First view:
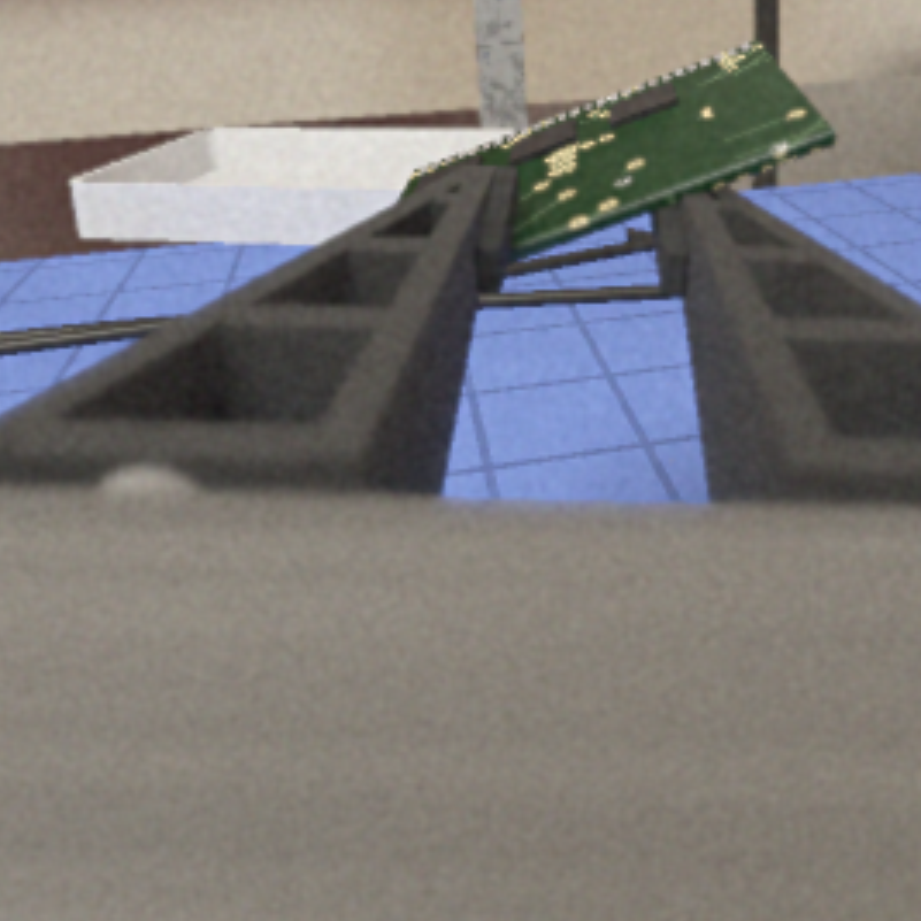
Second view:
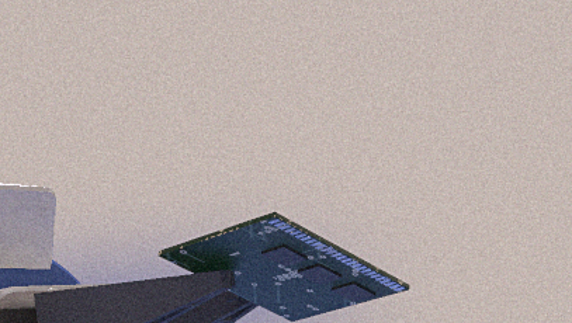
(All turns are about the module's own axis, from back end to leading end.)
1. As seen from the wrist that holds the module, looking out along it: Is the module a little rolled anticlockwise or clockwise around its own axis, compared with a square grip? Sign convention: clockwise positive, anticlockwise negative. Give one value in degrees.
-23
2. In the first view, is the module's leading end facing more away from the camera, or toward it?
away
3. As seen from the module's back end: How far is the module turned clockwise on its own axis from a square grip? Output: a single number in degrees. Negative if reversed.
-23
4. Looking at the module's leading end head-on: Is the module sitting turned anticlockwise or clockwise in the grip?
clockwise
